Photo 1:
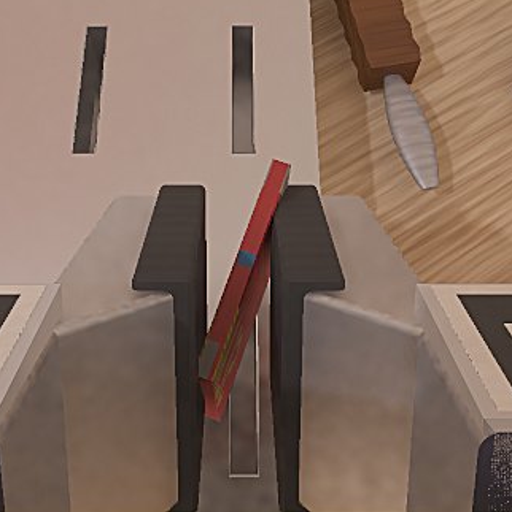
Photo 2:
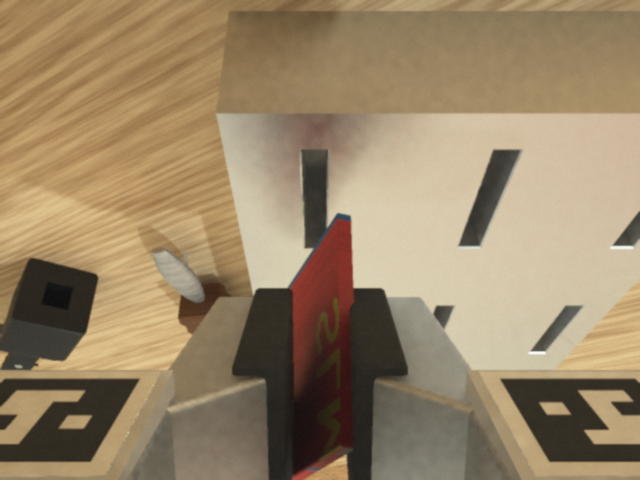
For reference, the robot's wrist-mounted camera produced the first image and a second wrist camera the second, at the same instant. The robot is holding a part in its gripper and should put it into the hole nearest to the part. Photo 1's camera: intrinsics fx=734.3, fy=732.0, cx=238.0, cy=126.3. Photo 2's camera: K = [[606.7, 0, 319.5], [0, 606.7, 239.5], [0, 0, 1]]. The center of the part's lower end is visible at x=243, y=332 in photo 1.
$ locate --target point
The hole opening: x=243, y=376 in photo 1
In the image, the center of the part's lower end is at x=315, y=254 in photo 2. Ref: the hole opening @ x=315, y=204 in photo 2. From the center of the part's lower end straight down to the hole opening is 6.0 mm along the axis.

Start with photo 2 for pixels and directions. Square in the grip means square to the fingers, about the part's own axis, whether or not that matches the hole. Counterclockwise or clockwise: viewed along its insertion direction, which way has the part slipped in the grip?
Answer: It has slipped clockwise in the grip.

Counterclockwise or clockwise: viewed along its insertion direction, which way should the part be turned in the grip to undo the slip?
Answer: It should be turned counterclockwise in the grip.

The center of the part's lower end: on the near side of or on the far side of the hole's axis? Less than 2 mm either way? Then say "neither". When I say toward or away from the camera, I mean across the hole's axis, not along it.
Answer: far side

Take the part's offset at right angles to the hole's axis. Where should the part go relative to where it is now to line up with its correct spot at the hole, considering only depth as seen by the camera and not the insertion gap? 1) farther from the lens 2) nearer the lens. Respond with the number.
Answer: 2

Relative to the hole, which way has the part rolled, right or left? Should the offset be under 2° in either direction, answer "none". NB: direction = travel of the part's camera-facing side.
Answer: right
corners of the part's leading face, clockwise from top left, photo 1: x=263, y=251, x=277, y=256, x=220, y=422, x=205, y=416
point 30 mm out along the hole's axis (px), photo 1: x=245, y=329
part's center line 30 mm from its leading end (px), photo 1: x=244, y=268
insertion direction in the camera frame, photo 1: [0.00, 0.47, 0.88]
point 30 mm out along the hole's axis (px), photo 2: x=314, y=395
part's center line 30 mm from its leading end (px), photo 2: x=315, y=452
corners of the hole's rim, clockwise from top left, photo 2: x=301, y=150, x=327, y=150, x=326, y=247, x=305, y=247
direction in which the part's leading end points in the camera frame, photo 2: [0.00, -0.85, 0.53]
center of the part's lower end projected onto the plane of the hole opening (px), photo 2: x=316, y=222
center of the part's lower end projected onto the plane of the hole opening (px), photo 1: x=242, y=341
